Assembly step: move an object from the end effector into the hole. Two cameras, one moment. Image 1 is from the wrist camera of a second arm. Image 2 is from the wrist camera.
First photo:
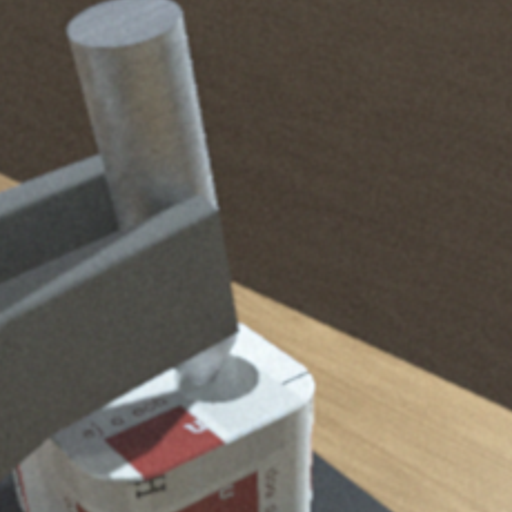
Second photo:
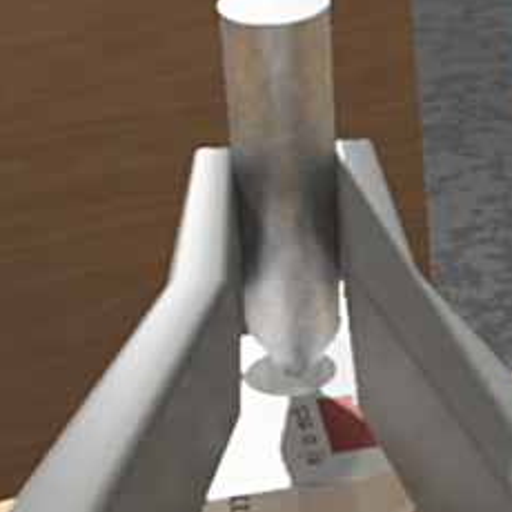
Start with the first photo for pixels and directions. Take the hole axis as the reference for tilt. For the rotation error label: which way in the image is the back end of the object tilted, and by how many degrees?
Left, 7°

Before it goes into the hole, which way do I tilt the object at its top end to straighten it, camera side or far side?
Far side

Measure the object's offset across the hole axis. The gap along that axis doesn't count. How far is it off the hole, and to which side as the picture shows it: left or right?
1.9 mm to the left

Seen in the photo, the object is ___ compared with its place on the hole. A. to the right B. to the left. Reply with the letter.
B

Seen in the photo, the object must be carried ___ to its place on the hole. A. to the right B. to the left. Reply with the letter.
A

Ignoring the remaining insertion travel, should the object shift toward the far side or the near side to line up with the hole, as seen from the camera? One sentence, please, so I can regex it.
It should shift toward the far side.
